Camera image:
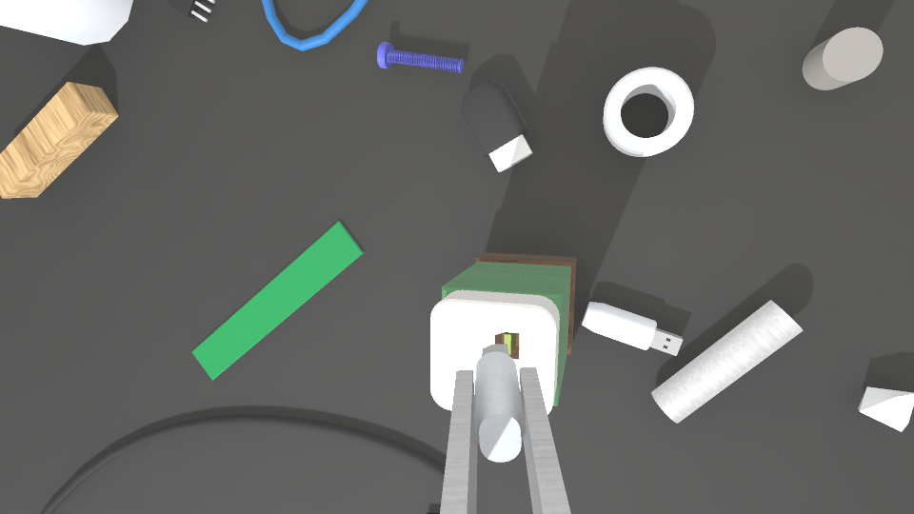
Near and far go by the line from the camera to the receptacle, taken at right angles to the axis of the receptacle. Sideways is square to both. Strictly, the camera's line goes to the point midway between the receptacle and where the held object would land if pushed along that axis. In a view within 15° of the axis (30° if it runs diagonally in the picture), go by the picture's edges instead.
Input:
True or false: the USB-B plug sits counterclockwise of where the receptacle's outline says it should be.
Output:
True.
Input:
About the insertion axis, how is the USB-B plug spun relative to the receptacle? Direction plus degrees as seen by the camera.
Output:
CCW 4°
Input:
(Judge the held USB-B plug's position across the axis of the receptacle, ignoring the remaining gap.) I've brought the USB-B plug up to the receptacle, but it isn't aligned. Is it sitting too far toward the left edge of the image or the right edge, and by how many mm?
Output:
The left edge, 1 mm
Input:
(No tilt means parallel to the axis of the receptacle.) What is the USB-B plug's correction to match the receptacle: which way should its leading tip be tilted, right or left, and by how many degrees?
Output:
Right, 13 degrees
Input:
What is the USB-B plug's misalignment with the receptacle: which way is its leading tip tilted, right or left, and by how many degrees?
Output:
Left, 13 degrees
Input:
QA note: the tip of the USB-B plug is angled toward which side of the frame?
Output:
Left
